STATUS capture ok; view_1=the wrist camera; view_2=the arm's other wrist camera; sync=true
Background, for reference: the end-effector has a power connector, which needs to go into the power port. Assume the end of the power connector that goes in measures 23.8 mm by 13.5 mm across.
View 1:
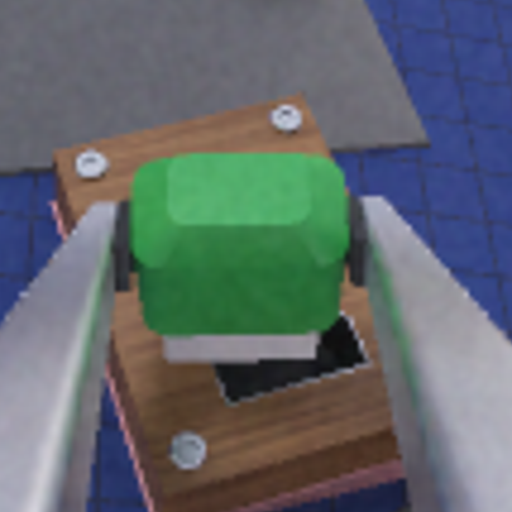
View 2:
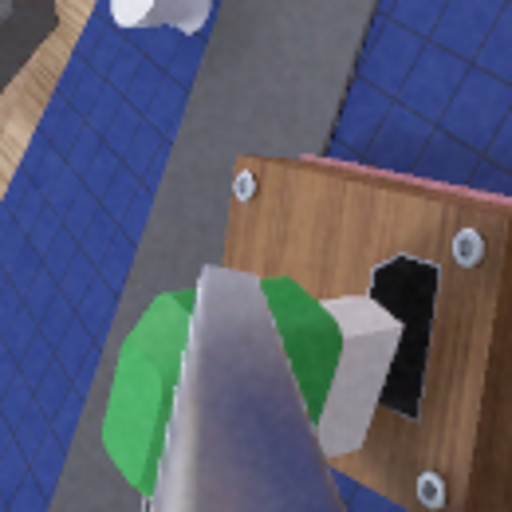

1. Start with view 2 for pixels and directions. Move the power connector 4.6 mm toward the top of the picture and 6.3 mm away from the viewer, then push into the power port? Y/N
No. That move goes the wrong way. Swing the power connector's rear end 6° toward the top of the picture, pivoting on its leading end. Twist it 18° anticlockwise, as seen from its rear end. Move the power connector 4.6 mm toward the top of the picture and 6.3 mm toward the viewer. Then push it straight in.
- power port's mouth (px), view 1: (283, 345)
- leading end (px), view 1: (240, 322)
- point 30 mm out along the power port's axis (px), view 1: (308, 253)
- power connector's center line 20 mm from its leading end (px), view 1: (239, 265)
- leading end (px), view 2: (355, 363)
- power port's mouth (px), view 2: (396, 331)
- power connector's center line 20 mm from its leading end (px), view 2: (258, 385)
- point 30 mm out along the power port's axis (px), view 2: (248, 340)
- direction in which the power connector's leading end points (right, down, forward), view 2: [0.80, -0.04, 0.60]
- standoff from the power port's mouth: 3.6 mm
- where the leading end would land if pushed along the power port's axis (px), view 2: (371, 362)
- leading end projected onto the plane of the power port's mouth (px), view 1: (238, 332)
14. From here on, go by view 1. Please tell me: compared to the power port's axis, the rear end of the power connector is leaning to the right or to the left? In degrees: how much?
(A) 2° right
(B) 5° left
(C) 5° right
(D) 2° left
B
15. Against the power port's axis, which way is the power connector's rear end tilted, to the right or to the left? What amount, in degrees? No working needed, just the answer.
5° left
